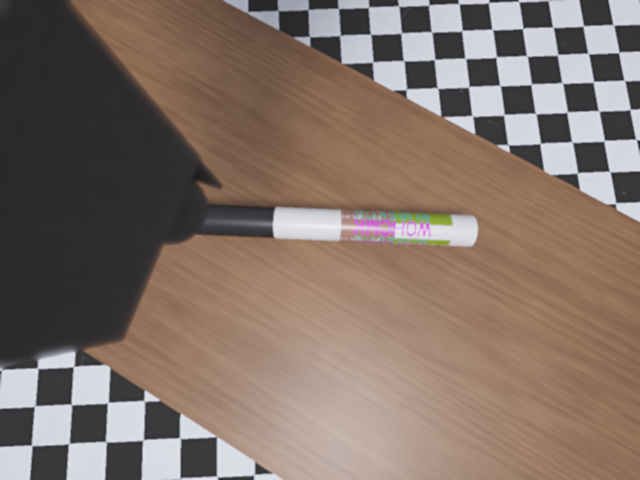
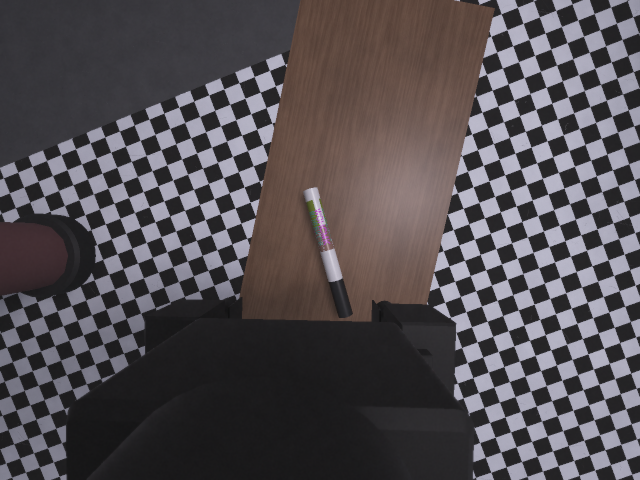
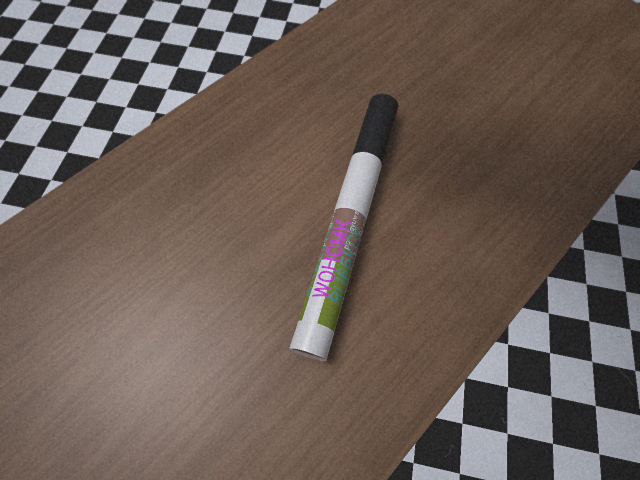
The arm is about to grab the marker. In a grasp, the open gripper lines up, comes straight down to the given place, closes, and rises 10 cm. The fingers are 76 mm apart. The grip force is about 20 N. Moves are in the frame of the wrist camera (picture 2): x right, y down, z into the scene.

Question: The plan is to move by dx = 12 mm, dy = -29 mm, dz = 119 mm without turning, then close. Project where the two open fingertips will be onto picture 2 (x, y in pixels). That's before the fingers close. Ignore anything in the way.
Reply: [289, 254] and [359, 255]

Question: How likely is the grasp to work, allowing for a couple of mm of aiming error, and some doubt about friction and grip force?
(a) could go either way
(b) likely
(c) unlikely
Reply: b
